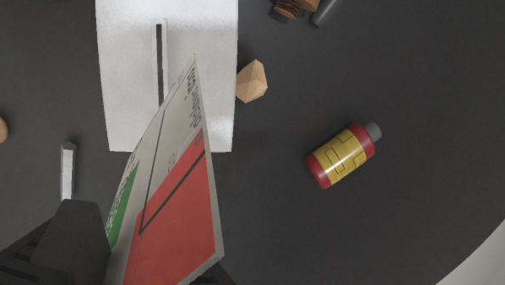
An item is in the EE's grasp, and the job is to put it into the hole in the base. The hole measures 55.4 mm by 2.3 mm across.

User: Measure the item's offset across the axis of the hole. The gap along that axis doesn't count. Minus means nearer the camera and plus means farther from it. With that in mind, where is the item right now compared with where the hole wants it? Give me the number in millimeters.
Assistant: +5.4 mm
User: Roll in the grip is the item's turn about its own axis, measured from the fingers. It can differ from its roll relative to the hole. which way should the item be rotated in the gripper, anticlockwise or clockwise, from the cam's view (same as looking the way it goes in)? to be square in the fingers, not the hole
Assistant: anticlockwise
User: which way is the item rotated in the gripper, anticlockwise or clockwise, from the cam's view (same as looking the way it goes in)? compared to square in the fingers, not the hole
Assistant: clockwise
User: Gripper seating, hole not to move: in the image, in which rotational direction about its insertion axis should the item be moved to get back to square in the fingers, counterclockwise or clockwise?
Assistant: Counterclockwise
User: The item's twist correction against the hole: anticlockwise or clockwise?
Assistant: The twist correction is anticlockwise.
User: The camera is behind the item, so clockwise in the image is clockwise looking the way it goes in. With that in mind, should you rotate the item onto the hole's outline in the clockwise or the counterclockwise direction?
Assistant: Rotate it in the counterclockwise direction.
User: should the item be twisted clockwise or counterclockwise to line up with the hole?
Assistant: counterclockwise
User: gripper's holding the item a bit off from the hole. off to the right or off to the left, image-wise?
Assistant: to the right
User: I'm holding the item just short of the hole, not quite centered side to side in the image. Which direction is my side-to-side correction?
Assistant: Leftward.
